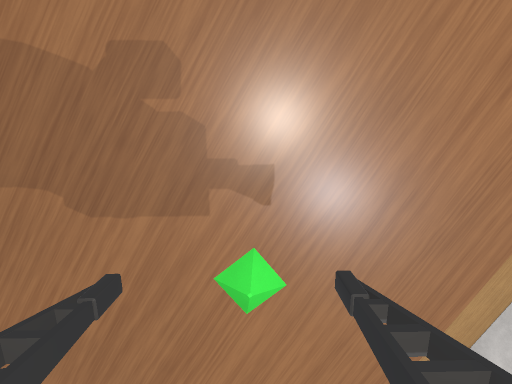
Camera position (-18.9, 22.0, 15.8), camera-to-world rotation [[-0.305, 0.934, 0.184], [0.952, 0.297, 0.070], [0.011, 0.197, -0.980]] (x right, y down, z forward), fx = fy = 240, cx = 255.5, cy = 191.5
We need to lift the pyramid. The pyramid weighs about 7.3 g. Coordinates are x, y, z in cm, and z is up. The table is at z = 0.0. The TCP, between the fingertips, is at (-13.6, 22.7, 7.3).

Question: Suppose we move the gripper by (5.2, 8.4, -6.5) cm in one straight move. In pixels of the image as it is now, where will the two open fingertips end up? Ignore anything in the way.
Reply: (273, 326) and (387, 324)

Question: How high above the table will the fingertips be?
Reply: 0.9 cm

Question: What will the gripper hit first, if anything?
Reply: Nothing

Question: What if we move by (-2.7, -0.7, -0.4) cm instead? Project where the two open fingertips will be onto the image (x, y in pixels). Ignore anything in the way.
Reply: (124, 209) and (339, 206)

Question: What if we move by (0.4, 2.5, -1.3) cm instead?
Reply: (191, 289) and (373, 286)

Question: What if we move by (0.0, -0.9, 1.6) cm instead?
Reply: (65, 303) and (324, 299)

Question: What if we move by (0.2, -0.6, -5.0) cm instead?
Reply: (157, 234) and (297, 232)

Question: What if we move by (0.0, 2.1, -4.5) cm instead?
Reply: (199, 248) and (342, 246)

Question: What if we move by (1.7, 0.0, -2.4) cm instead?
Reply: (141, 285) and (306, 282)

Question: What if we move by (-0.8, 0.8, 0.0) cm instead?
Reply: (146, 269) and (361, 266)
